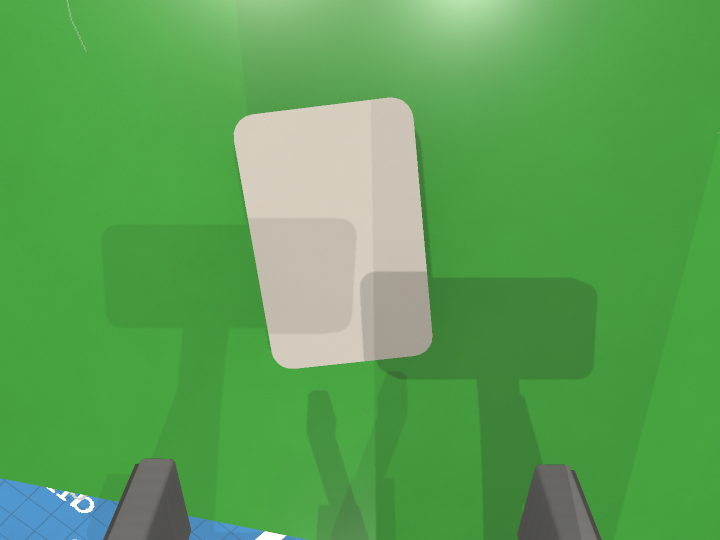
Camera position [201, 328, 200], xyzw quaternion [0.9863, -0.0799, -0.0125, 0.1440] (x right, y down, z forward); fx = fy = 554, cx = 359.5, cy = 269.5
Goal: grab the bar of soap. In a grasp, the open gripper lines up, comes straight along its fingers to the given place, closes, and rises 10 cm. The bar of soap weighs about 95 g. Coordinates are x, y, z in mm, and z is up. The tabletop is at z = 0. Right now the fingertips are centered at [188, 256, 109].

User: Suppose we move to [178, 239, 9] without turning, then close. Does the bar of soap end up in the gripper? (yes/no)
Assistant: no

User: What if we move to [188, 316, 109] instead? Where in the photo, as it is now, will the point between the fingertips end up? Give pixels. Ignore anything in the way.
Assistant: [296, 194]

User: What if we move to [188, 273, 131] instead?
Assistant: [335, 507]
